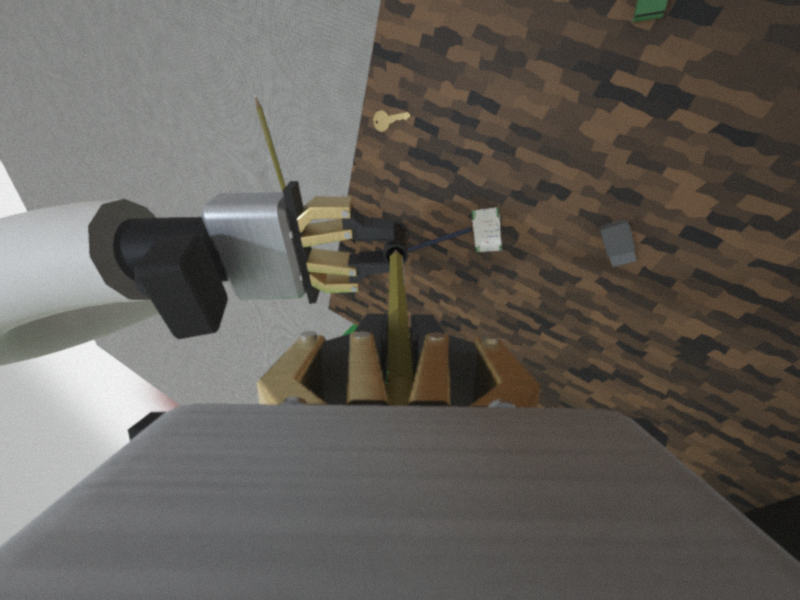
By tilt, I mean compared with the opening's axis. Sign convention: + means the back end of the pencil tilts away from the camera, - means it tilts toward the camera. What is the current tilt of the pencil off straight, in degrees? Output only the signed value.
-11.0
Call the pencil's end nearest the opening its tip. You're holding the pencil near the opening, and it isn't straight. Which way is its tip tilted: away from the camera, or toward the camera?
away
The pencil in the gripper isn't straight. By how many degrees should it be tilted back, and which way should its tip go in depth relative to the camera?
11.0°, tip toward the camera
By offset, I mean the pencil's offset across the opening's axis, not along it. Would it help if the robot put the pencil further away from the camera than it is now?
Yes
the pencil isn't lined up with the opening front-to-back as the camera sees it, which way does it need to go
back, away from the camera
